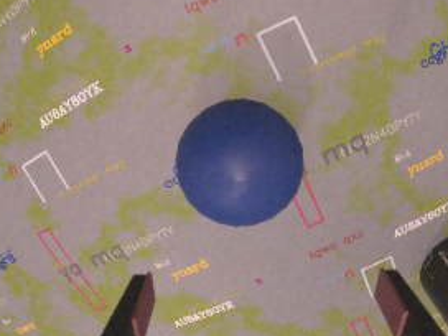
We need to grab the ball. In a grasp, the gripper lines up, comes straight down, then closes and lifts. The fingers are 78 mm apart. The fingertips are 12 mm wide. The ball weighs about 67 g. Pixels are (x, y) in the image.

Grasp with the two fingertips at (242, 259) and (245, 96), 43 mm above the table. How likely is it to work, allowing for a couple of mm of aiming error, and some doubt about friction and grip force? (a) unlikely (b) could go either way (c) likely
b
